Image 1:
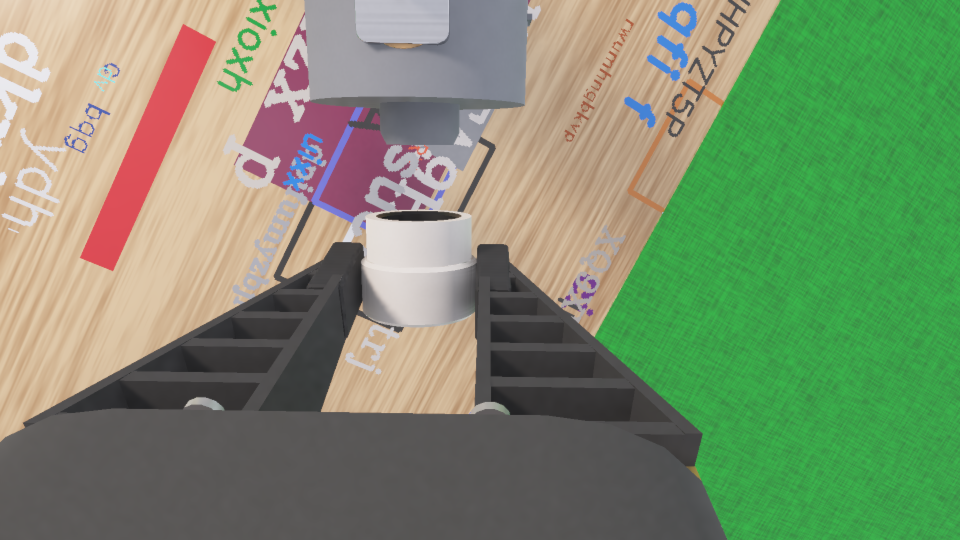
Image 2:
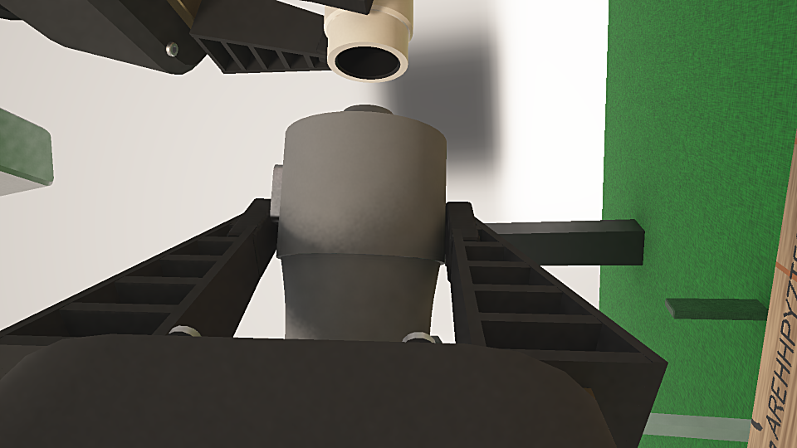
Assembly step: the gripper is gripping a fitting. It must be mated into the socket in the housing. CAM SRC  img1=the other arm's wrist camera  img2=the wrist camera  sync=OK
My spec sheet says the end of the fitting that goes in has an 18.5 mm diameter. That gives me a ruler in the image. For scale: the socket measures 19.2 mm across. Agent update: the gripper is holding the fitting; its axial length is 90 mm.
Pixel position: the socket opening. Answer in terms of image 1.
[419, 215]
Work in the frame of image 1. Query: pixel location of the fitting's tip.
[420, 144]
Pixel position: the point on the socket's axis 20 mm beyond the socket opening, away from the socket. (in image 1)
[418, 130]
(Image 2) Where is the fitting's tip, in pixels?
[368, 115]
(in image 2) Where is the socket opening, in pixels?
[367, 64]
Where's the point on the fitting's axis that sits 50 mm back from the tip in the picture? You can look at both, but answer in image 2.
[360, 276]
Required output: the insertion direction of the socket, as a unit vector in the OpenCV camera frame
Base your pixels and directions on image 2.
[0.02, -0.99, 0.16]
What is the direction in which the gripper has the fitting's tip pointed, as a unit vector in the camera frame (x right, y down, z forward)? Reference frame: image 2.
[0.03, -0.99, 0.16]
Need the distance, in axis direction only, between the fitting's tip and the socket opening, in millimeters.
17 mm
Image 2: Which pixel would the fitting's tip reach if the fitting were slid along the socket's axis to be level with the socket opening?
[369, 64]
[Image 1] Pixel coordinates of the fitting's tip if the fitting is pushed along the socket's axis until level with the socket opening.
[421, 215]
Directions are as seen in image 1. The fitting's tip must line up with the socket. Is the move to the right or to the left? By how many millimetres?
0 mm
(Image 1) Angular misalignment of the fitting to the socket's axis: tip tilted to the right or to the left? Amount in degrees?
0°
